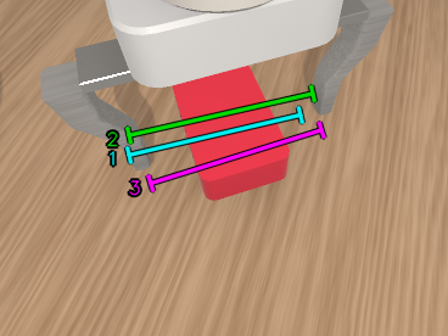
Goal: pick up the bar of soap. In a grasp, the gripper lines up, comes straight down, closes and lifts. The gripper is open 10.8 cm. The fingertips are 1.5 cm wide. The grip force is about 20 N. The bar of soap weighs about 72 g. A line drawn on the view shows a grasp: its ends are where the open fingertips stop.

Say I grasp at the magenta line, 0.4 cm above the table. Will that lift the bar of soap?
Yes.
